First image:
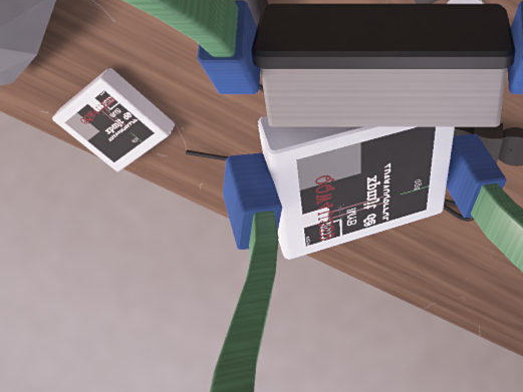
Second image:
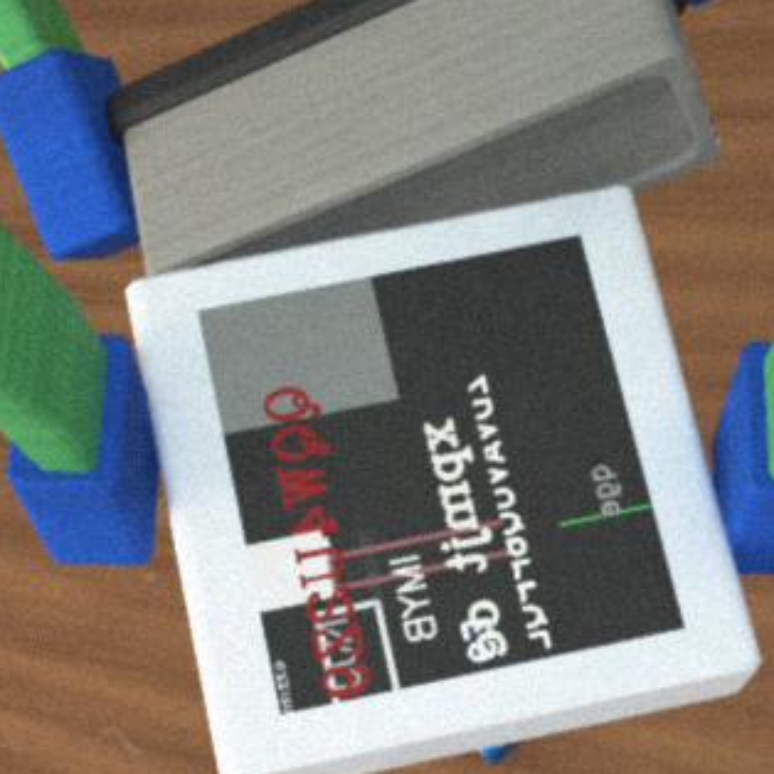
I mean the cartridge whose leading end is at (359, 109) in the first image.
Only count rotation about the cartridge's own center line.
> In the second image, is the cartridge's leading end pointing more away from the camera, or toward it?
away
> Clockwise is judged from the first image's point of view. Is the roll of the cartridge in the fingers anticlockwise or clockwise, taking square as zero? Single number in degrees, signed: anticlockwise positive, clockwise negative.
2
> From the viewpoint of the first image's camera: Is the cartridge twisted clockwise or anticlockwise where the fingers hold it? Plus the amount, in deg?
anticlockwise, 2°
